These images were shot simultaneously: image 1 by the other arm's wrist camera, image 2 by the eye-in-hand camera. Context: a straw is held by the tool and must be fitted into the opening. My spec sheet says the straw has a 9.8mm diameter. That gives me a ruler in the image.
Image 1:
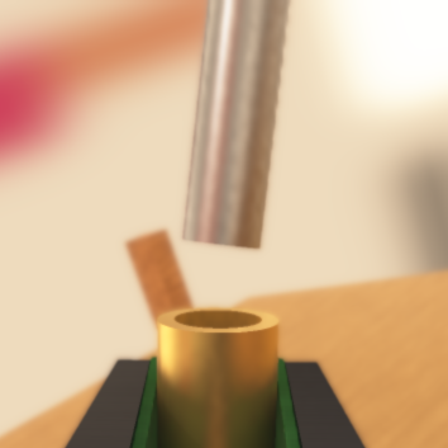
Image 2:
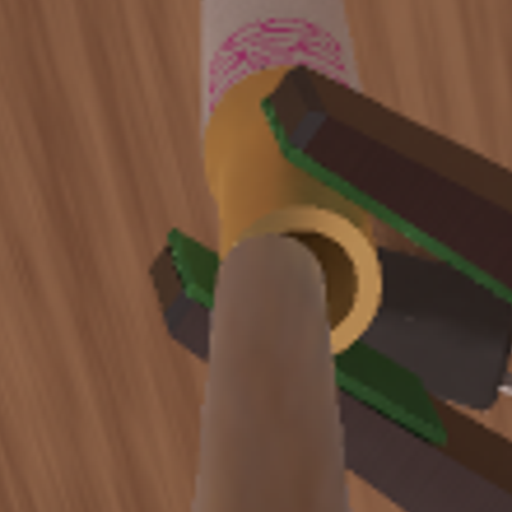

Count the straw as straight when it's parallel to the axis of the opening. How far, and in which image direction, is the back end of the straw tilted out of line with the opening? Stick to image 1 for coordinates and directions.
6° to the right
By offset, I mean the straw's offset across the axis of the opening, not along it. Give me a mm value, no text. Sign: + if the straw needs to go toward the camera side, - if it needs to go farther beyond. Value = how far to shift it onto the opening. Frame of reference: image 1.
3.9
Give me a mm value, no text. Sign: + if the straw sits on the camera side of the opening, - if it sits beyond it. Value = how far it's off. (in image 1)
-3.9
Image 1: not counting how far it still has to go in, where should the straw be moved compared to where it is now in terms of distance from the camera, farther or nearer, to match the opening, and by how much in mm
nearer, 3.9 mm
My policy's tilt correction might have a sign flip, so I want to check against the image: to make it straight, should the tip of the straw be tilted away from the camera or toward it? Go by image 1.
The tip should be tilted away from the camera.
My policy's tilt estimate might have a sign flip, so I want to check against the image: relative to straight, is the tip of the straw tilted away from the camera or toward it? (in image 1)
The tip is tilted toward the camera.
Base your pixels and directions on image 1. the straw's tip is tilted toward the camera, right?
yes
